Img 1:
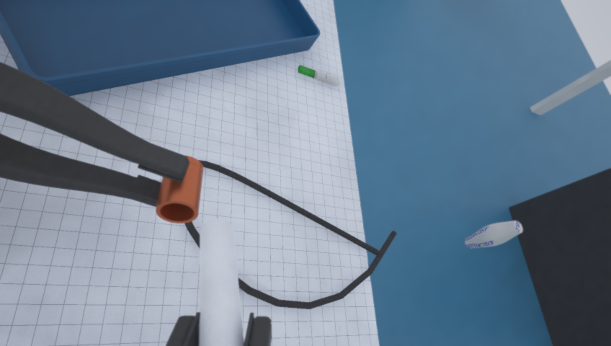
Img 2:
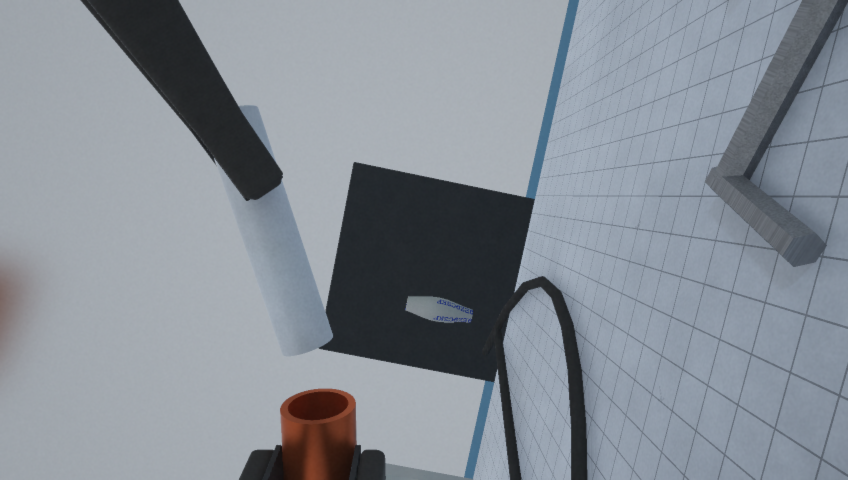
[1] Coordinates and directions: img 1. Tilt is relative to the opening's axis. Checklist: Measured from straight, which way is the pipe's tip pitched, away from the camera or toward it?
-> The tip is pitched 15° away from the camera.
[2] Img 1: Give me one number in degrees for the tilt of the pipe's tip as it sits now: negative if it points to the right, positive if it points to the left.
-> +4°
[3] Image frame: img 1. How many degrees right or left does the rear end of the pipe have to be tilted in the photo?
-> 4° left.
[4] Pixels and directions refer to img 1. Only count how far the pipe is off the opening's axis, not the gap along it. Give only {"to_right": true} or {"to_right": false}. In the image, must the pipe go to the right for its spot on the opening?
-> {"to_right": false}
